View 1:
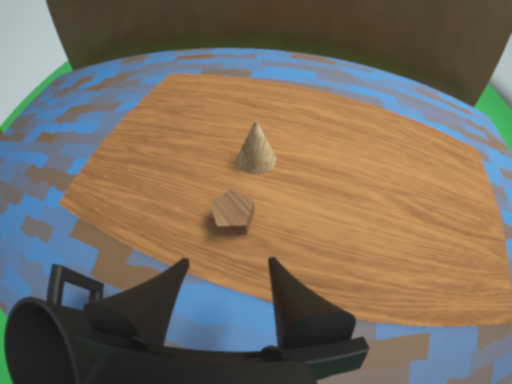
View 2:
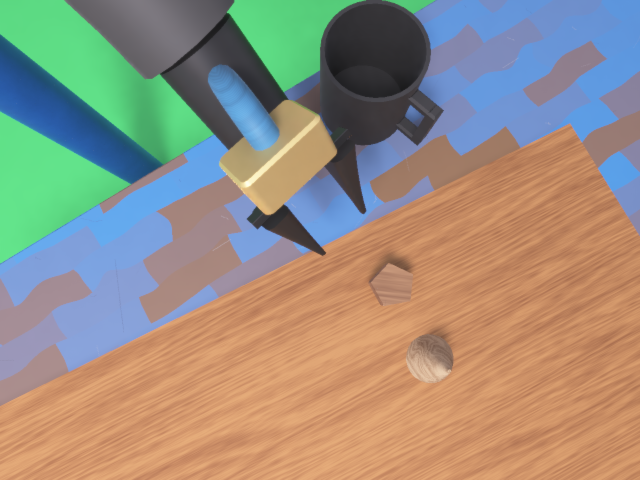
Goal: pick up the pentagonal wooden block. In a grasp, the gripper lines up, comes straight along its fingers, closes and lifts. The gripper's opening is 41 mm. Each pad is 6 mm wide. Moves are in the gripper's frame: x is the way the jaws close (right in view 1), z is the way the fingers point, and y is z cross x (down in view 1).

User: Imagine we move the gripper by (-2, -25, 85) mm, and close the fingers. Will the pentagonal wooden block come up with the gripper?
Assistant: No

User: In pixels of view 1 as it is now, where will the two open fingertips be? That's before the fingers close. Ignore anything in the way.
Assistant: (210, 186) and (258, 184)
